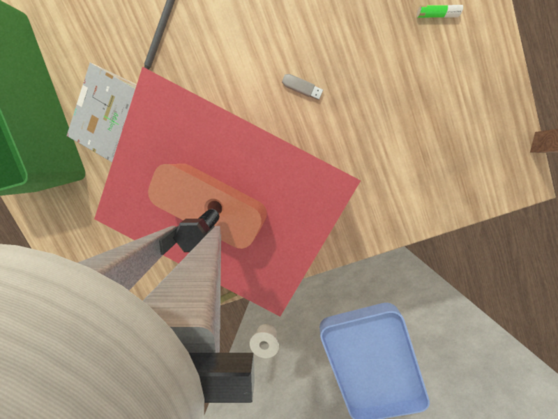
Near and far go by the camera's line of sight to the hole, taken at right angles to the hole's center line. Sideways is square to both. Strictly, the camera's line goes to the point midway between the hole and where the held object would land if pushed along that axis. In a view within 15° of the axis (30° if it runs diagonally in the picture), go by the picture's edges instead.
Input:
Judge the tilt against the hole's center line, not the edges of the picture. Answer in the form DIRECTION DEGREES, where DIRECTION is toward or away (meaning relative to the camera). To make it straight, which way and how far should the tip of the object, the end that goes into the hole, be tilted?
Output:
toward 4
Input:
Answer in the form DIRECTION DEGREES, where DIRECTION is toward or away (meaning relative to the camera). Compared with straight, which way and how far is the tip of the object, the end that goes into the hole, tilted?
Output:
away 4
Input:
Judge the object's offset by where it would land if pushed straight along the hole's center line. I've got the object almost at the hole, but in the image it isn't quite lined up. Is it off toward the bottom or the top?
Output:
bottom
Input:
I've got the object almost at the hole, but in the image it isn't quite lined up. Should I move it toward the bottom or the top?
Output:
top
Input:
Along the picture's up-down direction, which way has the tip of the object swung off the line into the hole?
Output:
Upward
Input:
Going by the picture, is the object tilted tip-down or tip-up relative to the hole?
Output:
tip-up
